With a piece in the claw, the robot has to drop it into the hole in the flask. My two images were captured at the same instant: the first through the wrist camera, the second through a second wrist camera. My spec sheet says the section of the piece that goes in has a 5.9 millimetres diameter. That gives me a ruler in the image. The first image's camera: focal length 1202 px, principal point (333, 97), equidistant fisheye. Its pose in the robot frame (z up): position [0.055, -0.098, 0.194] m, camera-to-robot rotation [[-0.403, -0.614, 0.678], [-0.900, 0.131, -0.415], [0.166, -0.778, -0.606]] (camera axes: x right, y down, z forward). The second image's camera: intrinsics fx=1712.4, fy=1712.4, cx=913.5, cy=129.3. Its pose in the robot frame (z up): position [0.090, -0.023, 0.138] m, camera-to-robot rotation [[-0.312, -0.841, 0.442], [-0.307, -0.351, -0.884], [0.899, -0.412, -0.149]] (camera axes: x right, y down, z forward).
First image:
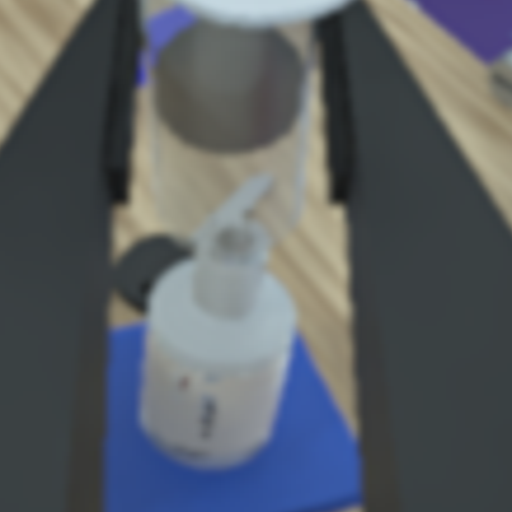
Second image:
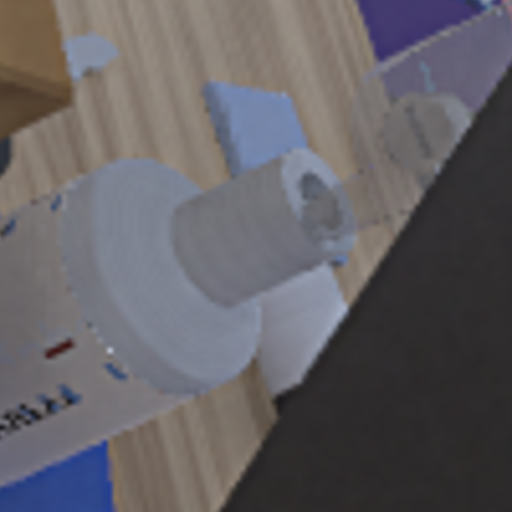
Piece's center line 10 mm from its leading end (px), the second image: (393, 186)
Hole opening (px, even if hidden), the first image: (233, 240)
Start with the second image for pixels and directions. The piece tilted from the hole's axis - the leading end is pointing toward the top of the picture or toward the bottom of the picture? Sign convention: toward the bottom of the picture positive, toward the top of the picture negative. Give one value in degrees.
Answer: -1
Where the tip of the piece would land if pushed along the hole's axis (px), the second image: (312, 223)
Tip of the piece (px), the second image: (317, 221)
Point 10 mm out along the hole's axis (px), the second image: (404, 160)
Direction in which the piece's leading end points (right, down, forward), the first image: [-0.07, 0.67, 0.74]
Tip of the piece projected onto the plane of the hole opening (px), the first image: (228, 257)
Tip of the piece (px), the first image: (228, 255)
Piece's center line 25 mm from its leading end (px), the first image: (228, 158)
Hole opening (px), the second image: (320, 201)
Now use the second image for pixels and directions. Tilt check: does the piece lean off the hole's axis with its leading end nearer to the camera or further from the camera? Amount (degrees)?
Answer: 11 degrees further
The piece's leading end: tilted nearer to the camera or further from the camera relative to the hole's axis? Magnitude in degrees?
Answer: 11 degrees further
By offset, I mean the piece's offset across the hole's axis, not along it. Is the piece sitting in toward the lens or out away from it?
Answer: in
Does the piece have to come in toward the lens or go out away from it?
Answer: out
